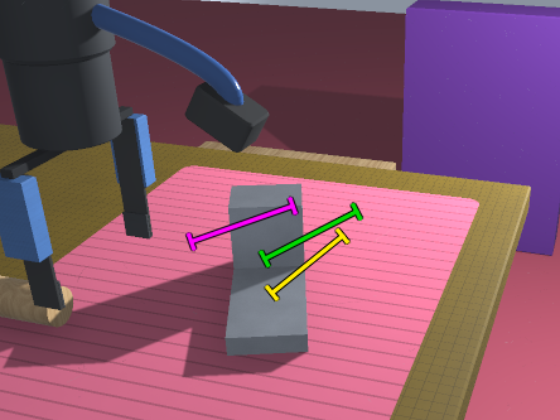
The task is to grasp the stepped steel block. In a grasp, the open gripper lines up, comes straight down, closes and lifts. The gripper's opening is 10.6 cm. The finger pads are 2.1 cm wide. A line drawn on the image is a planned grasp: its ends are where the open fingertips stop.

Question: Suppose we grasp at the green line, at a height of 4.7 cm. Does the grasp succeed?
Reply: No
